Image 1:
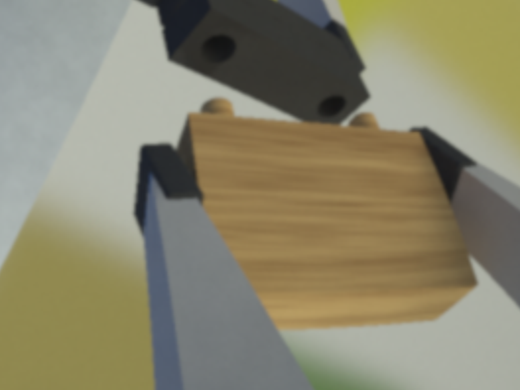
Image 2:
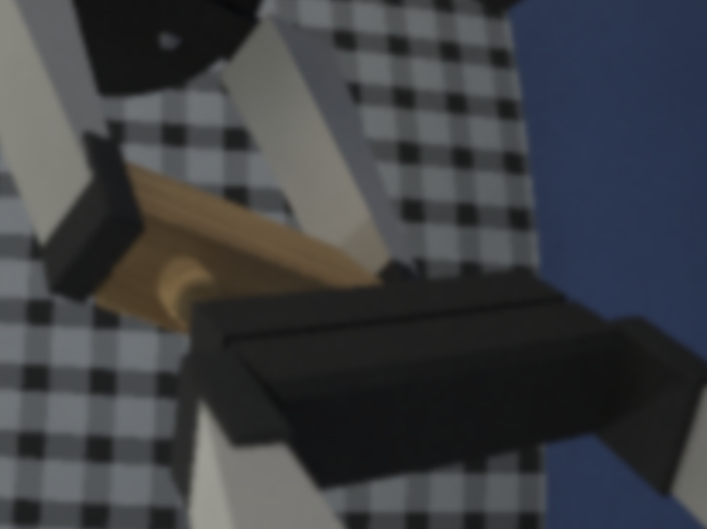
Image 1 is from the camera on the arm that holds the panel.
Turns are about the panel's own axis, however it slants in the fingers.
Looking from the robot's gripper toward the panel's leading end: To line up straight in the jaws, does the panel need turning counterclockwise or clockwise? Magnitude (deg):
1.0° counterclockwise
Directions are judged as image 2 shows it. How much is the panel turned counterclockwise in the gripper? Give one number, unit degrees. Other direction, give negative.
1.0
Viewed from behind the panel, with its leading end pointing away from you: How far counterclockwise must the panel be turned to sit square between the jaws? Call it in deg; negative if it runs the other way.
1.0
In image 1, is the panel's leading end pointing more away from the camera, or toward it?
Away
